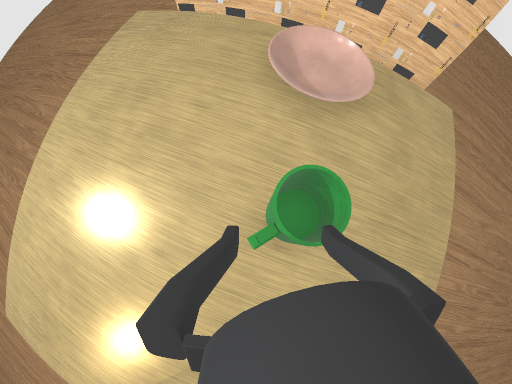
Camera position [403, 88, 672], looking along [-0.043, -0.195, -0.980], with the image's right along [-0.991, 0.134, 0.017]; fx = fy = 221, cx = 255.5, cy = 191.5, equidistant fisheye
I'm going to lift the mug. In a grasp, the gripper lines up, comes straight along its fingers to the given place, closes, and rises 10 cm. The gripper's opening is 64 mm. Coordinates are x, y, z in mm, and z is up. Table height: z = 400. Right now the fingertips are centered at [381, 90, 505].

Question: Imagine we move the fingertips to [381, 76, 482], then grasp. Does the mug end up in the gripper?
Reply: Yes

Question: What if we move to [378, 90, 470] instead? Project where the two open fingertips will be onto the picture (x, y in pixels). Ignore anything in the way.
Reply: [244, 234] and [313, 234]

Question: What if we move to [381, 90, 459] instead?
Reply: [241, 235] and [307, 235]

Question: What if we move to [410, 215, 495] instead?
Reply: [228, 372] and [300, 371]

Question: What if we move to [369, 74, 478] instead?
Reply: [251, 215] and [322, 215]
